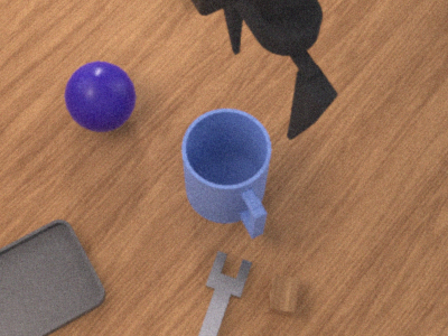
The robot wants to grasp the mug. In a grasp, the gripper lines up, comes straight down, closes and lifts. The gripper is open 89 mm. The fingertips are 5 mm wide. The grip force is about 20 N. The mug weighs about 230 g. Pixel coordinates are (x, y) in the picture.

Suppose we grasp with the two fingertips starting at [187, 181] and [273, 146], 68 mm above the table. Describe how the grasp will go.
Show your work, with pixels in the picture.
Way in: clear.
The fingers overlap it by 23 mm from their tips.
Width at the pads: 80 mm
Once gripped, the pads press on it head-on.
Weight: about 230 g
Center of mass: [228, 176], 1 mm horizontally from the middle of where it's gripped
The pads can hold that.
Answer: It's held firmly, and lifts cleanly.
